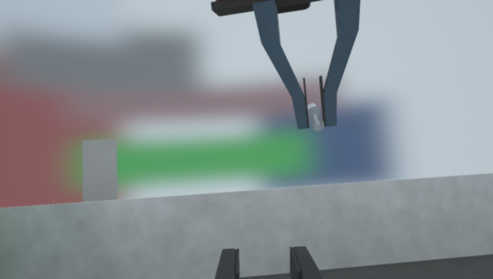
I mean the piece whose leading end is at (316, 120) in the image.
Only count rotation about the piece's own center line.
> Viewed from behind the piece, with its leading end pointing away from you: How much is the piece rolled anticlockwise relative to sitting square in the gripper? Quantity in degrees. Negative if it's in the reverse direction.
-16
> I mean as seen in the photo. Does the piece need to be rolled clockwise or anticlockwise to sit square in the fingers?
Clockwise
